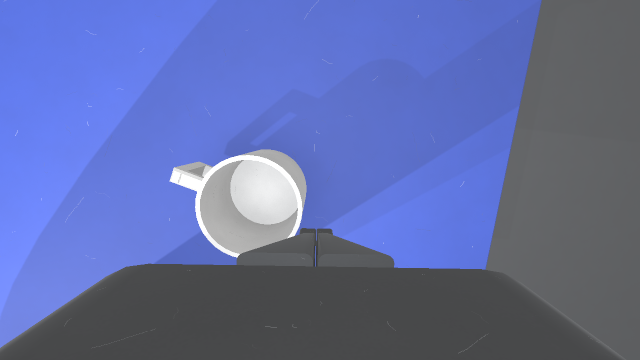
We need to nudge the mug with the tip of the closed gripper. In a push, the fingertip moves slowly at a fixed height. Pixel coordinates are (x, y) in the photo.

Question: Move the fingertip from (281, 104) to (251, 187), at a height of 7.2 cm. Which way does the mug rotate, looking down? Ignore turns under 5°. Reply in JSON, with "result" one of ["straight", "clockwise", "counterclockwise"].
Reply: {"result": "straight"}
